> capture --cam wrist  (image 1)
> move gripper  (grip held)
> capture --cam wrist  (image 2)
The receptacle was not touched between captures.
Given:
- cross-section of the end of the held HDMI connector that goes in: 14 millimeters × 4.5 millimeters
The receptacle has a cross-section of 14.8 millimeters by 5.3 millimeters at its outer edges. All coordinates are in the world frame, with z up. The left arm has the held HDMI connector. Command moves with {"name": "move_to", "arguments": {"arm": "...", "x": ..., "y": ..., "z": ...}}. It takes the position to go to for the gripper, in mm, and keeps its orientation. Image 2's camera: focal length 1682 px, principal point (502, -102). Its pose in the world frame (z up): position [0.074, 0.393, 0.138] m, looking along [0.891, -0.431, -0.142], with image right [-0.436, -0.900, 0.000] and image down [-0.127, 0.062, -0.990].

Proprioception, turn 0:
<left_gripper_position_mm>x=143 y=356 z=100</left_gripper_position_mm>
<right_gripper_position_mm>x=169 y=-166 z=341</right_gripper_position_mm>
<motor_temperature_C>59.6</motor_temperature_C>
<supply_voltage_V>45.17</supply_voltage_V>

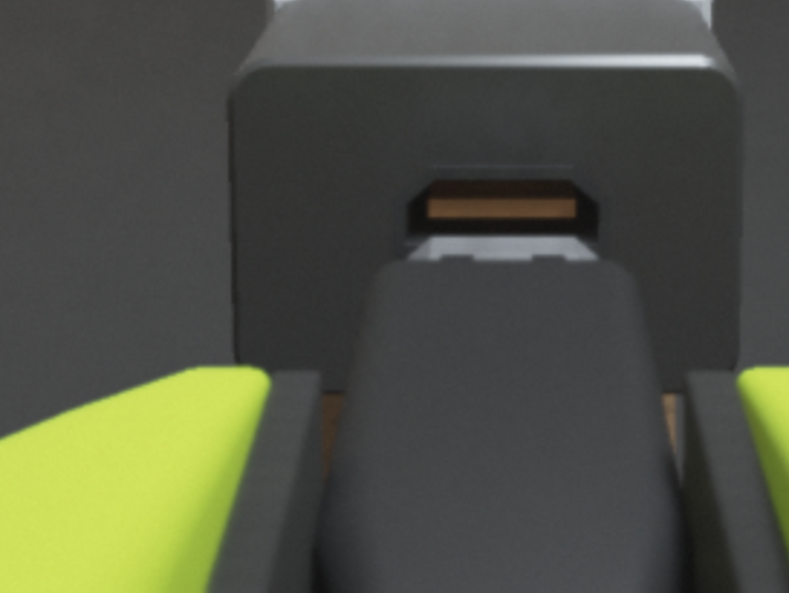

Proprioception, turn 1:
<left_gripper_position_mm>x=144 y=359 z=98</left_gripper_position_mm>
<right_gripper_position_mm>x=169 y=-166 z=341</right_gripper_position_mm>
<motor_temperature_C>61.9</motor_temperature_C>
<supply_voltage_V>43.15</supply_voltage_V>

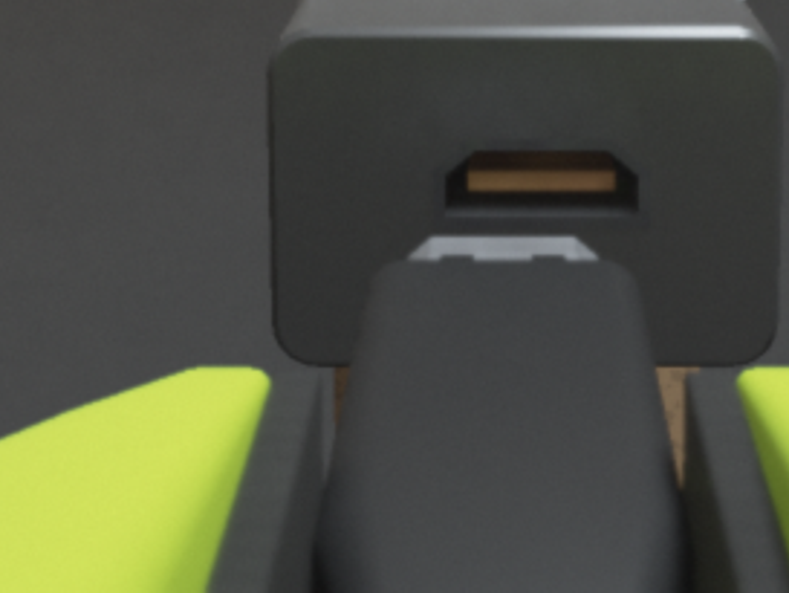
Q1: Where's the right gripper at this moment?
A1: x=169 y=-166 z=341
